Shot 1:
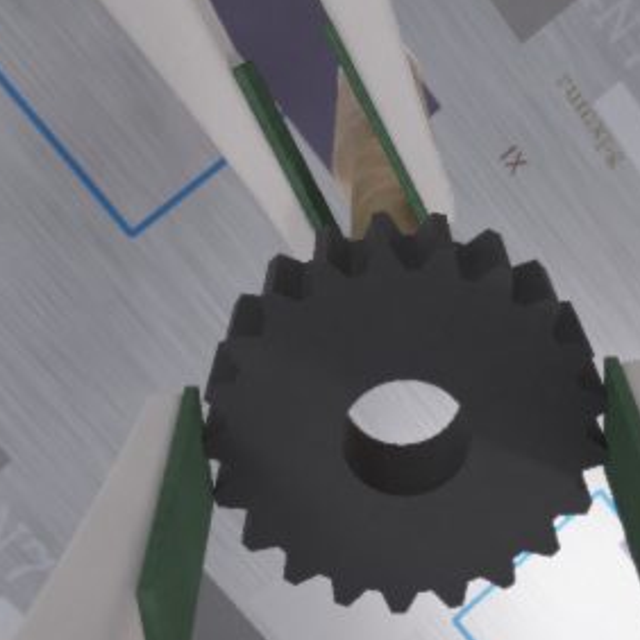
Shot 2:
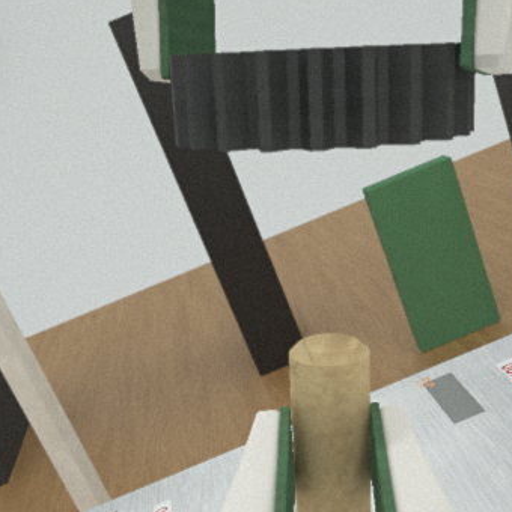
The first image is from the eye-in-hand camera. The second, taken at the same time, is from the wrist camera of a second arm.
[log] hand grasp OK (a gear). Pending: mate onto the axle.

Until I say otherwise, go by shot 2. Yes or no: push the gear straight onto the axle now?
Yes. It's lined up and straight, so push it straight on.
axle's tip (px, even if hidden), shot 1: (395, 292)
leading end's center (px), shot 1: (402, 390)
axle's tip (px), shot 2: (328, 342)
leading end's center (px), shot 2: (323, 135)
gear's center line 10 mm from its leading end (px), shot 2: (320, 59)
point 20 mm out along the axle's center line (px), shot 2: (325, 208)
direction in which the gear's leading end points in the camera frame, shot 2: [0.04, 0.95, 0.31]
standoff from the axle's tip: 3.0 cm
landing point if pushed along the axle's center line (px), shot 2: (328, 342)
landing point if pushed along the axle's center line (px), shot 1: (395, 292)
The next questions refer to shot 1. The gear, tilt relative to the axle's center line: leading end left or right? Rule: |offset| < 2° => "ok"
ok
